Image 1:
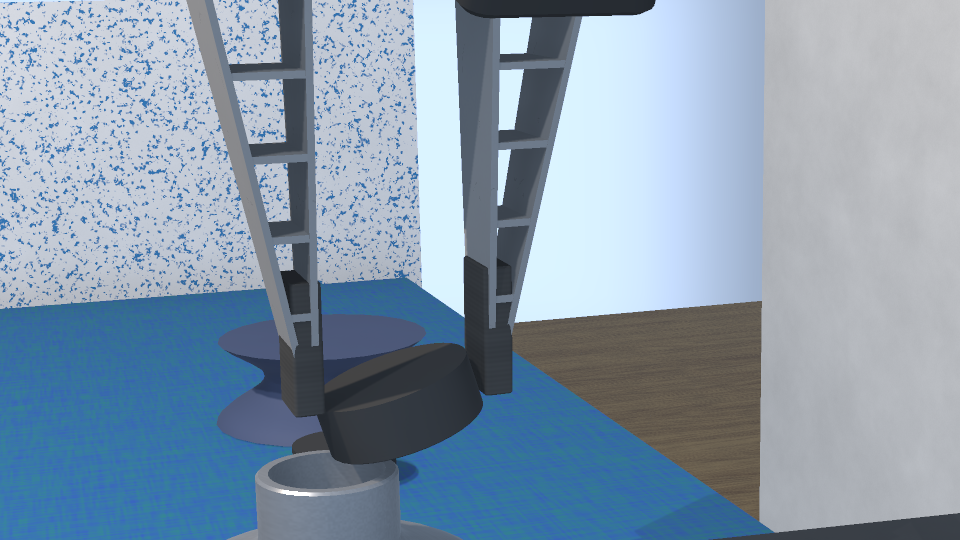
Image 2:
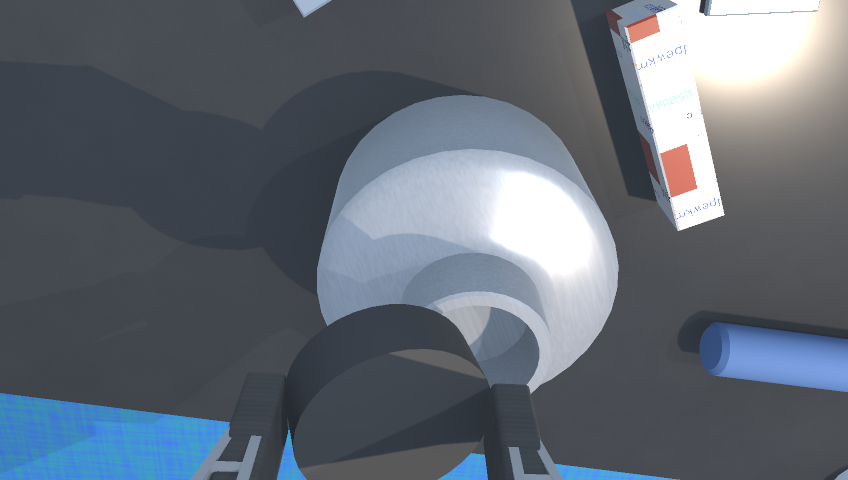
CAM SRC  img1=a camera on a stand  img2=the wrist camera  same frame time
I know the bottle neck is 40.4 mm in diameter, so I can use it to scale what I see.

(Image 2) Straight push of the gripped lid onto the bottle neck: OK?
Not yet. Swing the gripped lid's back end 16.4° to the left and 3.0° nearer to the camera, pivoting on its leading end. Move the gripped lid 23.9 mm to the right and 1.7 mm further from the camera. Then slide it straight on.
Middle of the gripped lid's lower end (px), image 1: [407, 427]
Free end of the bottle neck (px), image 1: [327, 470]
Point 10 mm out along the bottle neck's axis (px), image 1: [325, 435]
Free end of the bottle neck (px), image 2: [475, 358]
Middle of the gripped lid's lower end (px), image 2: [380, 380]
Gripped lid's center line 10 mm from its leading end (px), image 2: [390, 409]
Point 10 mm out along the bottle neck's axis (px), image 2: [478, 384]
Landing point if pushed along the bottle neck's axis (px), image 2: [381, 354]
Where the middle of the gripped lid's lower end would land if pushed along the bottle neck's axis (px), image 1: [408, 459]
